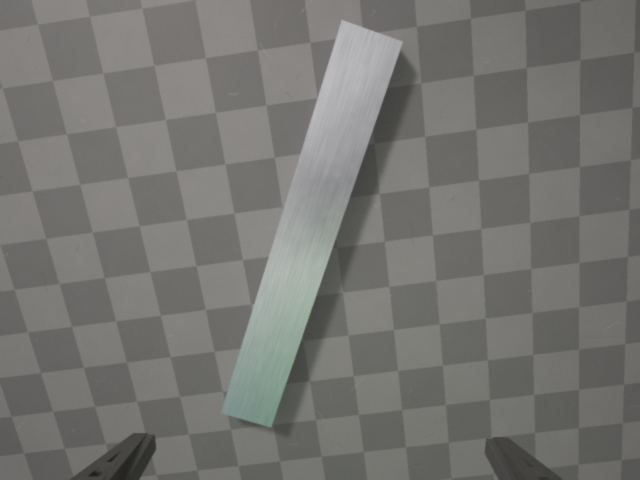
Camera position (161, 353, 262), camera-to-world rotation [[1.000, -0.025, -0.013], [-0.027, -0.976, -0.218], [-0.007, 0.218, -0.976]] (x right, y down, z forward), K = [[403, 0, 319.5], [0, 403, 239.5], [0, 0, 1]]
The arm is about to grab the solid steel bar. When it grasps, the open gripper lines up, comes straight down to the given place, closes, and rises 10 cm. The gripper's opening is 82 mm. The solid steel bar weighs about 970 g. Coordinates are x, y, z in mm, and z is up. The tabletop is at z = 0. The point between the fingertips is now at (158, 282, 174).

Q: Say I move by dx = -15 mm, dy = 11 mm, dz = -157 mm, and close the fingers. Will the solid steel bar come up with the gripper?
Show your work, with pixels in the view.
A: Open fingertips: (231, 248) and (362, 250)
Their height above the table: 18 mm
Way in: clear.
Between the pads: nothing. They close 5 mm short of it.
Answer: No.

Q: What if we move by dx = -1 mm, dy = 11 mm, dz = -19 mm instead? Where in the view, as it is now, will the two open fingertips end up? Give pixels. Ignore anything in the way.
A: (176, 361) and (458, 364)

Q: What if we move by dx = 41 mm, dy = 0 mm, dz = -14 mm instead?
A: (321, 402) and (610, 405)

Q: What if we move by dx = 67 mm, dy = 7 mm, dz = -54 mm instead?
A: (388, 320) and (607, 323)

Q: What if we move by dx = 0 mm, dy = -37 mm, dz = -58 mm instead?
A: (224, 418) and (423, 420)
